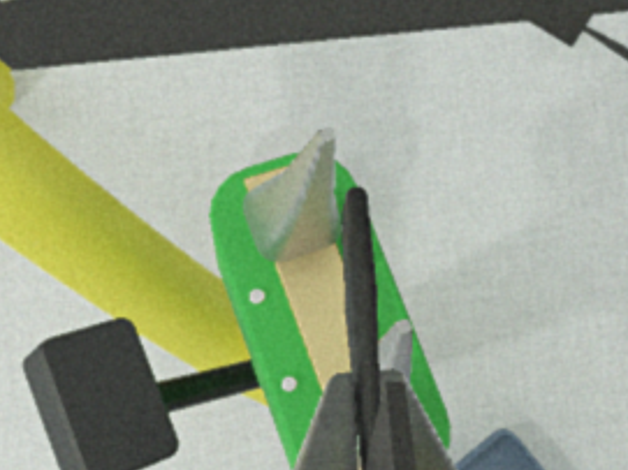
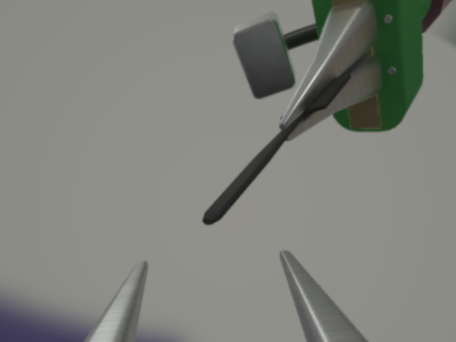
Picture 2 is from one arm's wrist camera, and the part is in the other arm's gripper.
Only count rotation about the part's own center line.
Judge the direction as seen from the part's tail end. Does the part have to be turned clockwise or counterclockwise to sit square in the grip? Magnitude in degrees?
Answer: 14° counterclockwise

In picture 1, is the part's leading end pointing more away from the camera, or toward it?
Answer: away

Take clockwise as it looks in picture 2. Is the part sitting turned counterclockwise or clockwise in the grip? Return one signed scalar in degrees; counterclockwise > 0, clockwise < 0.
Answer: 14

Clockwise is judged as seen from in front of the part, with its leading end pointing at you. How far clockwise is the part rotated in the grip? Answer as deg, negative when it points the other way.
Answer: -14

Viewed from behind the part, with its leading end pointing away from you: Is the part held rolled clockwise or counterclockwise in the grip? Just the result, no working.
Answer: clockwise
